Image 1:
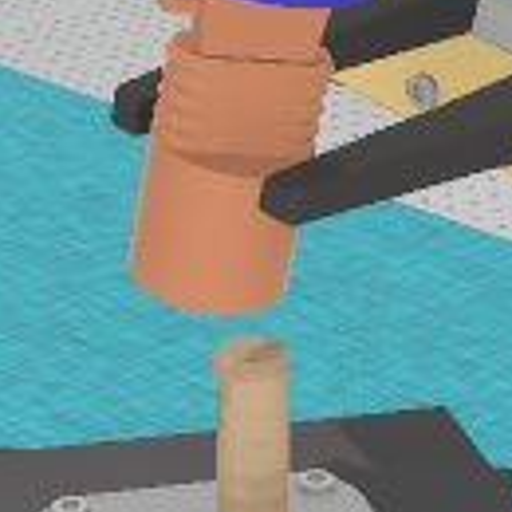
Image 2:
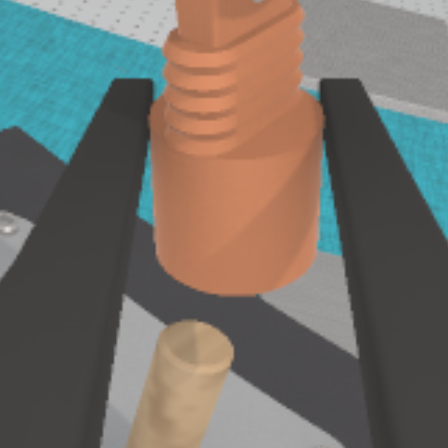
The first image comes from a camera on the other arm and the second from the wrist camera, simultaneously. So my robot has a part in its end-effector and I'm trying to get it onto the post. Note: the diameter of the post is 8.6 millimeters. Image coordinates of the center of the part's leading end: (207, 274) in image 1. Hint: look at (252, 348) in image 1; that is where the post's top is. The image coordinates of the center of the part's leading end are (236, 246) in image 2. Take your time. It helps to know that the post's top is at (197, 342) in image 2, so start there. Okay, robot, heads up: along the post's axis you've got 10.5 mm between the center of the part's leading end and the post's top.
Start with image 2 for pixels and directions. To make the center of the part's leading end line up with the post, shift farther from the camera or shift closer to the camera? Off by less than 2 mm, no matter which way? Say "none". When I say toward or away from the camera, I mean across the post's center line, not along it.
closer
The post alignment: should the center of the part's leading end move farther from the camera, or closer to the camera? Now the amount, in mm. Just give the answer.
closer, 5.9 mm
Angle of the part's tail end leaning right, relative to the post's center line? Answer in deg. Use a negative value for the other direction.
-13.6
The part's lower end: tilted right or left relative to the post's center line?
right
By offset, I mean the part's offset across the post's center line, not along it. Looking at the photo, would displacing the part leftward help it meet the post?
Yes
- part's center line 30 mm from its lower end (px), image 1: (256, 27)
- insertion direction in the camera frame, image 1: [-0.01, 0.91, 0.40]
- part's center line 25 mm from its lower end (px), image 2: (236, 45)
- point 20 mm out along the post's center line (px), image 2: (241, 206)
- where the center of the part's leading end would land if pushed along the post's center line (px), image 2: (214, 312)
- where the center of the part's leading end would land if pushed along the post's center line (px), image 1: (208, 360)
